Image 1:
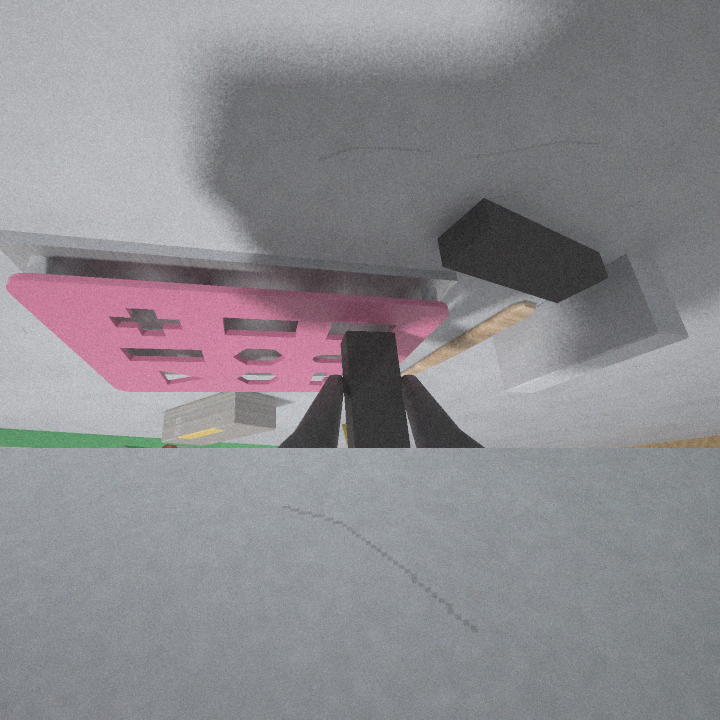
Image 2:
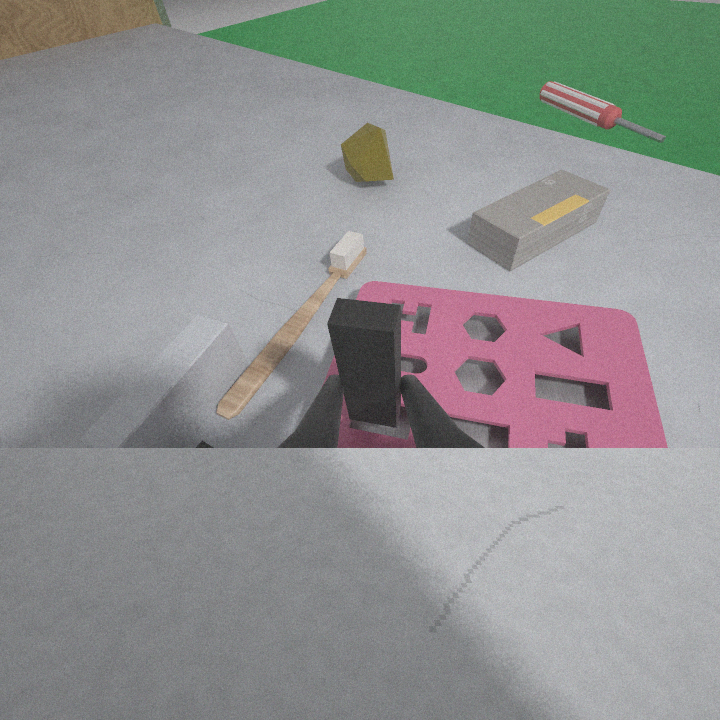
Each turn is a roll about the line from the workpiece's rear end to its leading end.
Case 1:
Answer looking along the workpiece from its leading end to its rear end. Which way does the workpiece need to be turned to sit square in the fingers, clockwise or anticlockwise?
Clockwise

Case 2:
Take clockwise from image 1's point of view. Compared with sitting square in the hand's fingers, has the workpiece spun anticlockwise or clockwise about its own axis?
Clockwise
